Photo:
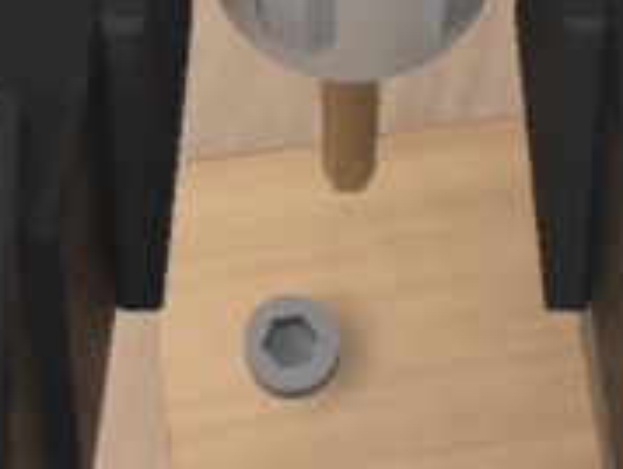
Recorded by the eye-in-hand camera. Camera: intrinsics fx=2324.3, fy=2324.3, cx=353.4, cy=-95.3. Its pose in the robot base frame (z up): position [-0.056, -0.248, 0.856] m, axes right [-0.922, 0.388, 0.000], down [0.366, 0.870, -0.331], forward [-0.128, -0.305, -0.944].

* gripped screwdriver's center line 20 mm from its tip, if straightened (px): x=348, y=108
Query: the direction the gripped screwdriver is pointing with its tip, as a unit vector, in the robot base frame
[0.02, 0.04, -1.00]
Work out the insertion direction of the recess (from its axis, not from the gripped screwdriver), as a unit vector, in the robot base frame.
[0.00, 0.00, -1.00]
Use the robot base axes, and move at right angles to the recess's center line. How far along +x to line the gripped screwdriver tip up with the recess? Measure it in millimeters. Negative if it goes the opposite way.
8.4
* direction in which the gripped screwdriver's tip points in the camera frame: [-0.01, 0.37, 0.93]
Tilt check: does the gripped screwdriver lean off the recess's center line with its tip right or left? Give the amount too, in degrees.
0 degrees
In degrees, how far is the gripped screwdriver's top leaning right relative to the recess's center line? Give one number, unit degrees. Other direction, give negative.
0
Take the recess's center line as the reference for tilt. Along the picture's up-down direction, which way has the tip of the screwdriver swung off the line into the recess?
Downward
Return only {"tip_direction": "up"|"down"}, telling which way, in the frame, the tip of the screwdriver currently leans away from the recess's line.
{"tip_direction": "down"}
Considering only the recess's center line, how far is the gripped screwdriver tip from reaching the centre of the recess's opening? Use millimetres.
Unclear from nearly end-on: about 10 to 32 mm. A side view would settle it.
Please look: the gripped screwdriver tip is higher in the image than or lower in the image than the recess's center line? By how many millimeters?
9.4 mm higher
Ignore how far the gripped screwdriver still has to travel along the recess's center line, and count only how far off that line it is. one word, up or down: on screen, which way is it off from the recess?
up
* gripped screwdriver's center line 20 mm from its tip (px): x=350, y=96
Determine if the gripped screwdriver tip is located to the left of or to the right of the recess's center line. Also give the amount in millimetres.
5.2 mm right
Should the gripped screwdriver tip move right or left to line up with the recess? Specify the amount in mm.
5.2 mm left
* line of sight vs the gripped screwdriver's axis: 15 degrees
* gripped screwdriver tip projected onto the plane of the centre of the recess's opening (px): x=349, y=236
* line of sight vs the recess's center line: 9 degrees
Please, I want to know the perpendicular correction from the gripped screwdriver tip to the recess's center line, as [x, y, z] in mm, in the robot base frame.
[8.4, 6.7, 0.0]
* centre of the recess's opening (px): x=290, y=341
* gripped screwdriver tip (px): x=349, y=171
